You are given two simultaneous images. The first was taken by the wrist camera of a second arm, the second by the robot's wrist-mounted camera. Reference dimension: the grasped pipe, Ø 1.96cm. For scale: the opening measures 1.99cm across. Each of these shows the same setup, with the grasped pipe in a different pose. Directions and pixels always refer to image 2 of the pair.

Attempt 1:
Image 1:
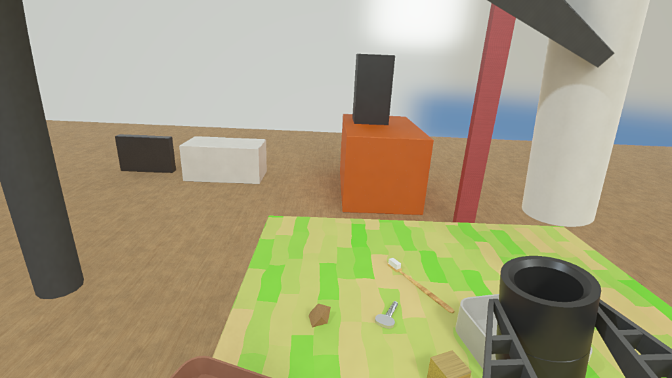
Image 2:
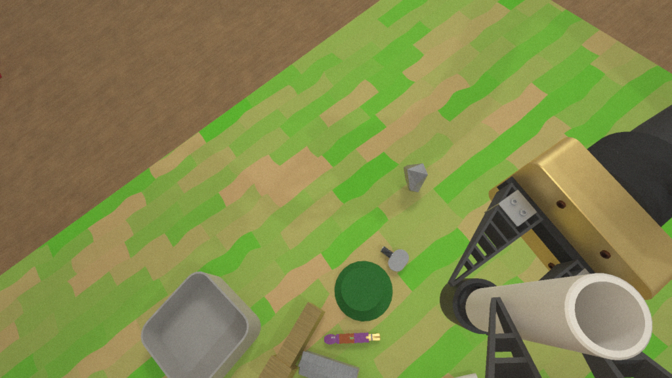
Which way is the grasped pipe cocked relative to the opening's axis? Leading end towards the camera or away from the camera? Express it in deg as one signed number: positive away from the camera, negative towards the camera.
0.0
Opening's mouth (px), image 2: (479, 305)
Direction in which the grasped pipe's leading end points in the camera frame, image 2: [0.07, 0.31, 0.95]
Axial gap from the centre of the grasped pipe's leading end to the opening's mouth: 22.8 mm

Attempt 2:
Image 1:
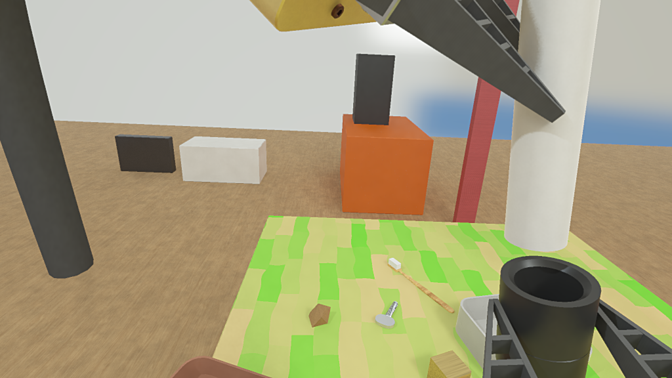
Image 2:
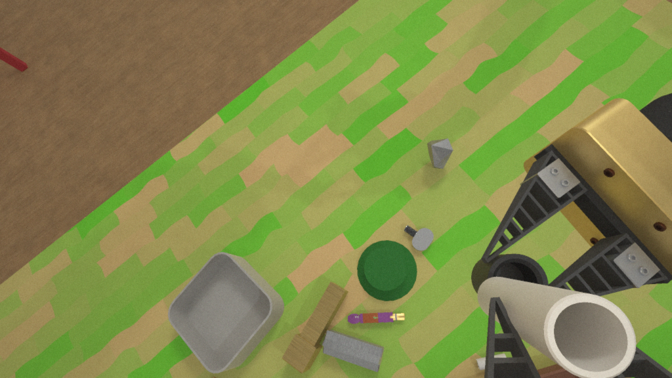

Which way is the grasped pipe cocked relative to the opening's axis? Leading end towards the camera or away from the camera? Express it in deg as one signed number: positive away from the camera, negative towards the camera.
3.0
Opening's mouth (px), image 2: (517, 282)
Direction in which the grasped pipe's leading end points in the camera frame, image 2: [0.20, 0.19, 0.96]
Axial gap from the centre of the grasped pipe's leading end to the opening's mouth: 7.7 mm

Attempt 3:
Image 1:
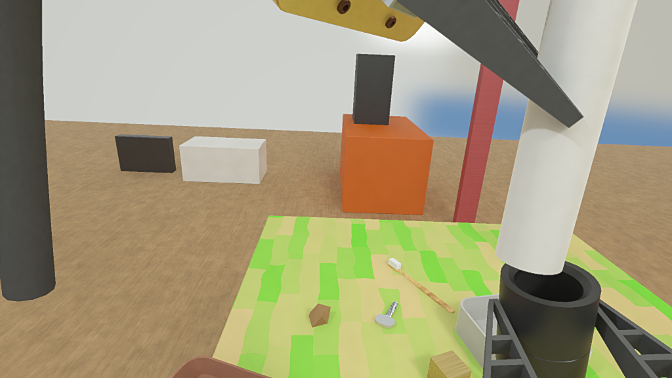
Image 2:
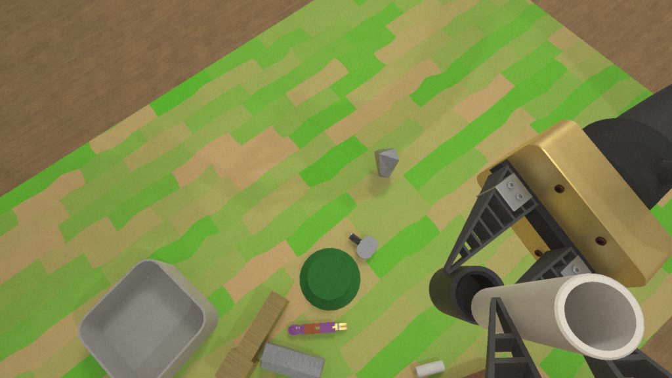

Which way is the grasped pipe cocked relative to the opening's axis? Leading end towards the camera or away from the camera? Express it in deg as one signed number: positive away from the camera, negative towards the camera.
10.8
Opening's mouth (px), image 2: (479, 295)
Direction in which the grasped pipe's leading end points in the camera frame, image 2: [0.13, 0.30, 0.94]
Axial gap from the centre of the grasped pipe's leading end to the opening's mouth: 7.2 mm

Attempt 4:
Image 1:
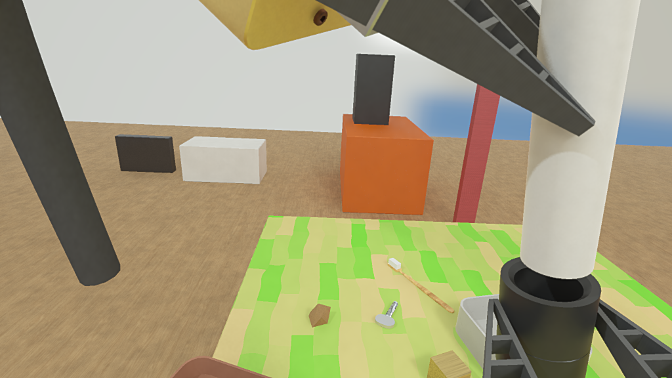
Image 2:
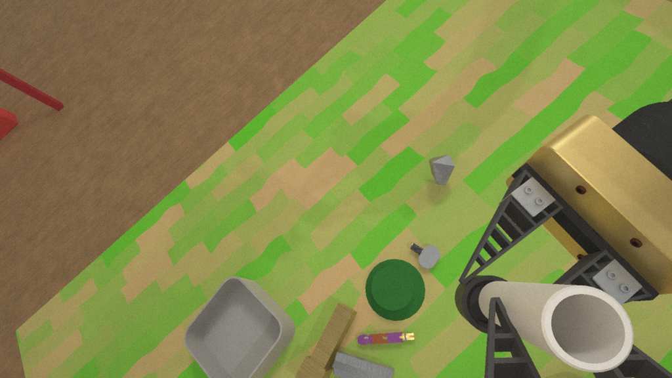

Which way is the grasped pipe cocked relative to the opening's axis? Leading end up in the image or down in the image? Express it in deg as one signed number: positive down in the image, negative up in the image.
0.1
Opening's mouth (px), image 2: (491, 304)
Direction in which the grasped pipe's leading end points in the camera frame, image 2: [0.20, 0.23, 0.95]
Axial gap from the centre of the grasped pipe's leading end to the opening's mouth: 9.0 mm
